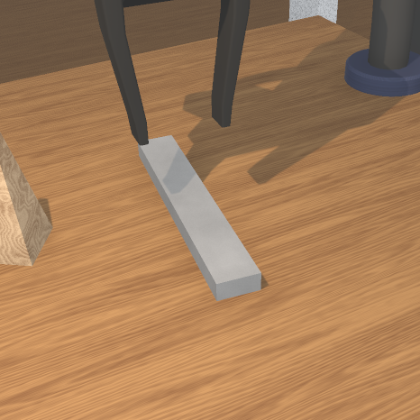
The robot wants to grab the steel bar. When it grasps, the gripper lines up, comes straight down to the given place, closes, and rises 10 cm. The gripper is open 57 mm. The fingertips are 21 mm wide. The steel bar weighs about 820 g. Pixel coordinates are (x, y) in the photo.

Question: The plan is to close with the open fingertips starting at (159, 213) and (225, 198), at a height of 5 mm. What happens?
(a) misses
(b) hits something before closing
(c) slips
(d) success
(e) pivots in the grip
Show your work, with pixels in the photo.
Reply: Way in: clear.
The fingers overlap it by 10 mm from their tips.
Width at the pads: 32 mm
Once gripped, the pads press on it head-on.
Weight: about 820 g
Center of mass: (190, 205), 2 mm horizontally from the middle of where it's gripped
The pads can hold that.
Answer: d
